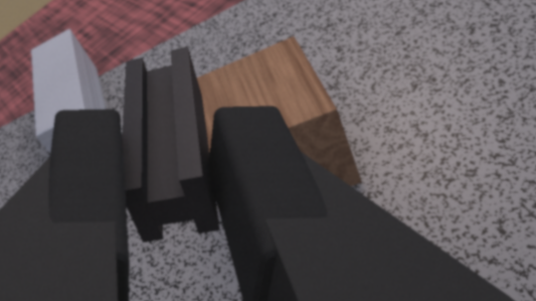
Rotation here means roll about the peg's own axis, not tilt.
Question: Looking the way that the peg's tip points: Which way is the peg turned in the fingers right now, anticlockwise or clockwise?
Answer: Anticlockwise

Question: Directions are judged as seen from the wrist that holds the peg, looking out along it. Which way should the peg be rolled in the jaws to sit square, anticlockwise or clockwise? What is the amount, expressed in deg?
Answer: Clockwise, 18°
